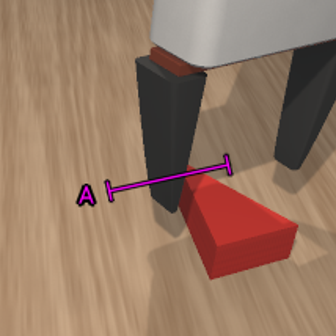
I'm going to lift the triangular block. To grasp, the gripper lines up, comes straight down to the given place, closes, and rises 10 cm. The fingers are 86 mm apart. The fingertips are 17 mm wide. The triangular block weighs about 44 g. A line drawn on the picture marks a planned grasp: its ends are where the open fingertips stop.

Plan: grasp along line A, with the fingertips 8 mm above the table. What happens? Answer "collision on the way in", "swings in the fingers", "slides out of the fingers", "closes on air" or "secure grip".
secure grip
